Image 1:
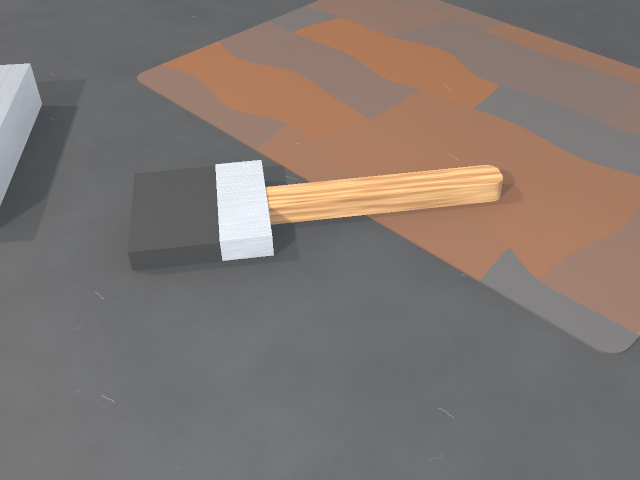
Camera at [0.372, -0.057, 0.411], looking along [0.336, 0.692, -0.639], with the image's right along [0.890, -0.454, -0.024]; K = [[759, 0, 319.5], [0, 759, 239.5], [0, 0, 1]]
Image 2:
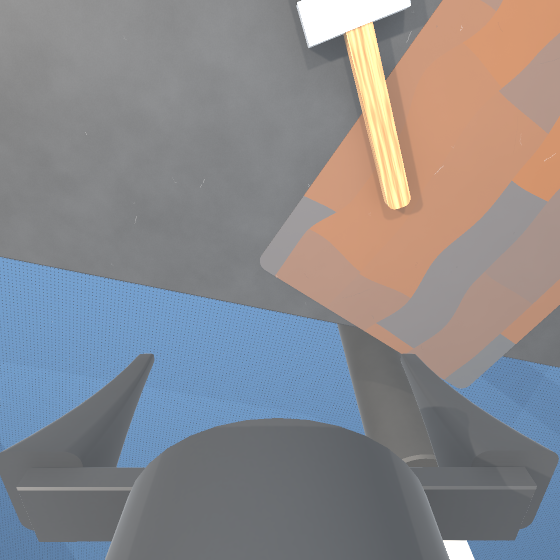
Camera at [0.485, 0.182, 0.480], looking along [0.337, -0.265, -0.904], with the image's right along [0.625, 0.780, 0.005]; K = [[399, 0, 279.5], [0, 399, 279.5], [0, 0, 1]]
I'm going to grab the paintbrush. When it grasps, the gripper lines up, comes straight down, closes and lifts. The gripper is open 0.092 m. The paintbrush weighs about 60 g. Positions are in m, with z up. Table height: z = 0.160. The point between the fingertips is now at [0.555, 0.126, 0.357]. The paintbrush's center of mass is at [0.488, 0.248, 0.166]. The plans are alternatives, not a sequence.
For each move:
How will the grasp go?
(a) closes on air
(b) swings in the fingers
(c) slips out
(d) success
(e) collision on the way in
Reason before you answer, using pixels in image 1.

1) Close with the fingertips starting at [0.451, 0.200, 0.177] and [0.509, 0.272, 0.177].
Open fingertips: [232, 264] and [280, 156]
Their height above the table: 0.017 m
Way in: clear.
Between the pads: nothing. They close 0.004 m short of it.
Answer: a

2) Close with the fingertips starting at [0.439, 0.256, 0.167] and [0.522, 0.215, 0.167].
Open fingertips: [174, 224] and [350, 219]
Their height above the table: 0.007 m
Way in: a finger hits the paintbrush at [172, 214].
Answer: e

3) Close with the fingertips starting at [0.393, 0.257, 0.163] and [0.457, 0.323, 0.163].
Open fingertips: [87, 255] and [167, 157]
Their height above the table: 0.003 m
Way in: clear.
The fingers overlap it by 0.009 m from their tips.
They meet a corner or a slope.
That's too steep for friction to hold.
Answer: c

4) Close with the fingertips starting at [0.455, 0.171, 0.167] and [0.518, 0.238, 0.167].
Open fingertips: [269, 315] and [324, 197]
Their height above the table: 0.007 m
Way in: a finger hits the paintbrush at [327, 191].
Answer: e

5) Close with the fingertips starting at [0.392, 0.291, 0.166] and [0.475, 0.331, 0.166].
Open fingertips: [68, 215] and [190, 139]
Their height above the table: 0.006 m
Way in: clear.
Between the pads: nothing. They close 0.005 m to the side of it.
Answer: a

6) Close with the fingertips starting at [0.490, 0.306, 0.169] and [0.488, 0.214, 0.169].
Open fingertips: [228, 148] and [292, 237]
Their height above the table: 0.009 m
Way in: clear.
The fingers overlap it by 0.004 m from their tips.
Width at the pads: 0.045 m
Once gripped, the pads press on it about 15° from head-on.
Weight: about 60 g
Center of mass: [266, 205], 0.009 m horizontally from the middle of where it's gripped
The pads can hold that.
Answer: d

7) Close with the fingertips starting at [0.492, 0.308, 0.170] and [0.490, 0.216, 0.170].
Open fingertips: [230, 145] and [294, 233]
Their height above the table: 0.010 m
Way in: clear.
The fingers overlap it by 0.003 m from their tips.
Width at the pads: 0.045 m
Once gripped, the pads press on it about 15° from head-on.
Weight: about 60 g
Center of mass: [266, 205], 0.011 m horizontally from the middle of where it's gripped
The pads can hold that.
Answer: d

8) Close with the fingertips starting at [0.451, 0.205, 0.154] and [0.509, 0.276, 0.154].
Open fingertips: [234, 293] and [280, 185]
Their height above the table: -0.006 m
Way in: a finger hits the table at [282, 178].
Answer: e
